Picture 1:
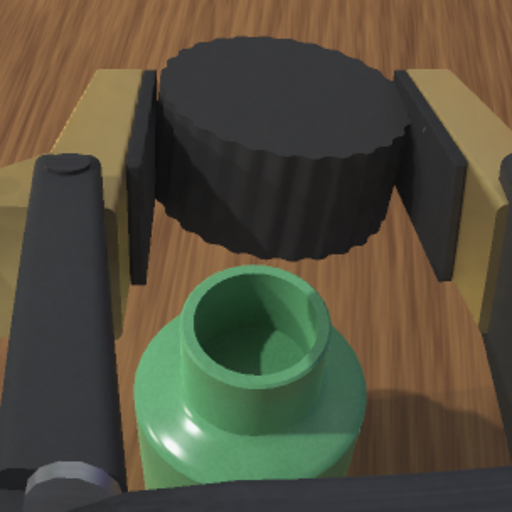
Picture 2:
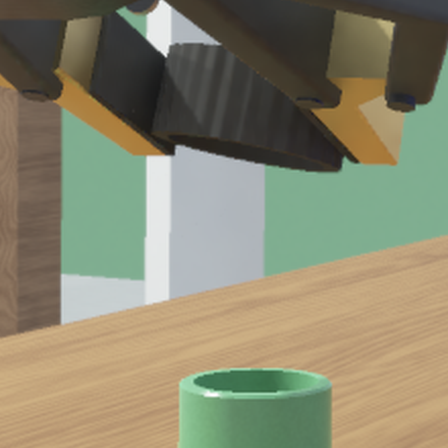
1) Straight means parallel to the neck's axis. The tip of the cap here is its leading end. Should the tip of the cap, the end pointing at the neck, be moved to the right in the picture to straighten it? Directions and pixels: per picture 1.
Yes
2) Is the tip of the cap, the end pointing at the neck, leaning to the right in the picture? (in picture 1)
No
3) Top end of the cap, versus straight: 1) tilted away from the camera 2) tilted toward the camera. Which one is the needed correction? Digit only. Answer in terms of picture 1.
2
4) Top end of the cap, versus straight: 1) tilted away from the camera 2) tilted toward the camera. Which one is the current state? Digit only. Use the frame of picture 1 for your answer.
1
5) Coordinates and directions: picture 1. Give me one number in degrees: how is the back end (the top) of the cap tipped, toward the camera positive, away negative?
-13.2°
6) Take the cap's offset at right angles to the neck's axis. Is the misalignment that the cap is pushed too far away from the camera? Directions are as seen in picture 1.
No
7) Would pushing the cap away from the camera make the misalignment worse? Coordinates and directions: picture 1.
No
